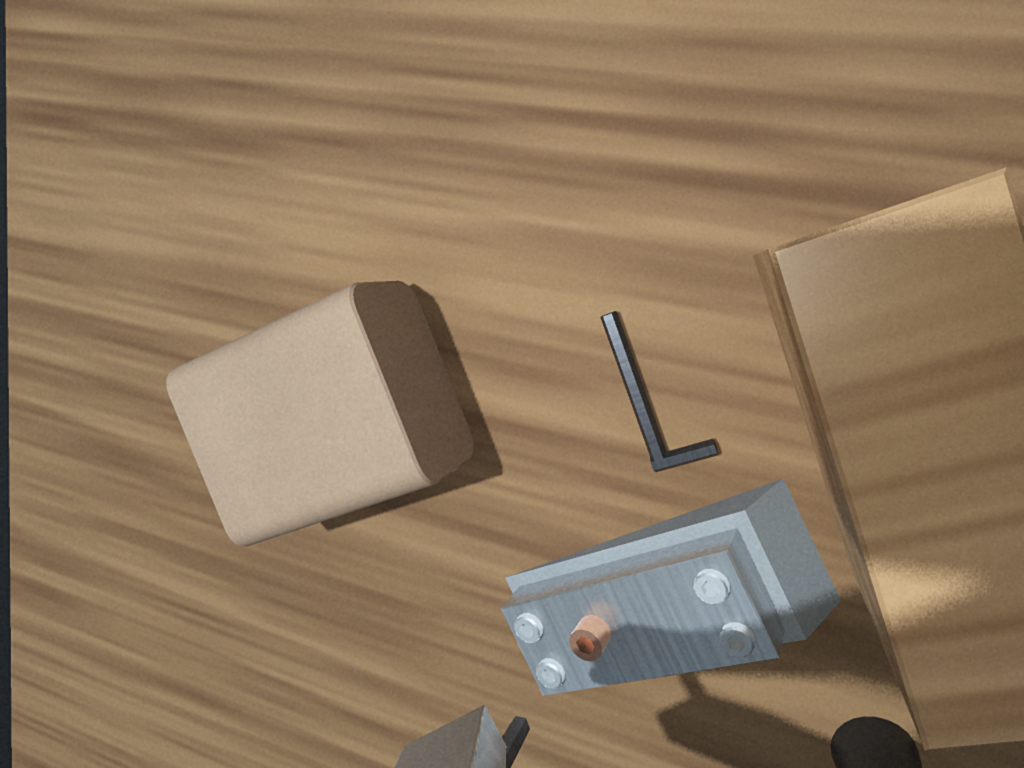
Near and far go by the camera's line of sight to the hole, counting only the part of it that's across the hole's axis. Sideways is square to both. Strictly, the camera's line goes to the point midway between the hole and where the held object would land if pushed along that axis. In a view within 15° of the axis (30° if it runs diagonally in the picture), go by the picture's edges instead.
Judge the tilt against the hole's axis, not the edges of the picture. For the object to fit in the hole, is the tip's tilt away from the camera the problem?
Yes

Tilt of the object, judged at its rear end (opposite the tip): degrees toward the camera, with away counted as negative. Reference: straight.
25°

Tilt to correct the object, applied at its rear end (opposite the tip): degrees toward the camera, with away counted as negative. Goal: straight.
-25°

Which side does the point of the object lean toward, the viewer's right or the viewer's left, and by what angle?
The viewer's left, 2°

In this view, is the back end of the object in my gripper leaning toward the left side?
No

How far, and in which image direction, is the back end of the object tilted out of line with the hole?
2° to the right

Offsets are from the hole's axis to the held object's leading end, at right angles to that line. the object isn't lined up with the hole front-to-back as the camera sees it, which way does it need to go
forward, toward the camera

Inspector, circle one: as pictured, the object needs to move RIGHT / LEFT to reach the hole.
Right

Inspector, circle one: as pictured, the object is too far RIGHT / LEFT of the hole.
Left
